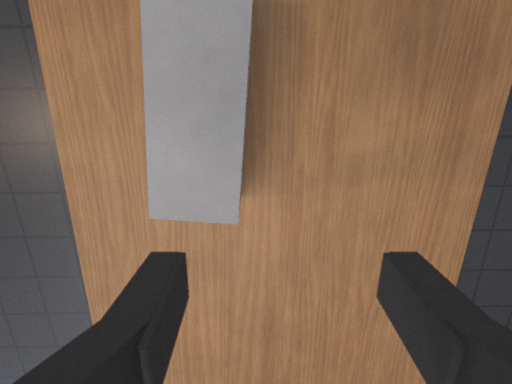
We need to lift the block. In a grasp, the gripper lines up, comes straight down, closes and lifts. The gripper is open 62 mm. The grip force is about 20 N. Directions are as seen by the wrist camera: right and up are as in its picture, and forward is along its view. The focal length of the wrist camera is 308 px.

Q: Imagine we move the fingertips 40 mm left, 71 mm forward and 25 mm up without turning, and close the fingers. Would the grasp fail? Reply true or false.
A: false

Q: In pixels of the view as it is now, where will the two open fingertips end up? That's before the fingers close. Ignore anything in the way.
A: (143, 194) and (255, 194)

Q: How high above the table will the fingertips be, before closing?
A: 23 mm

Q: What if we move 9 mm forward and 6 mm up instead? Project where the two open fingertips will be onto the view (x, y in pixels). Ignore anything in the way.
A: (193, 250) and (368, 250)
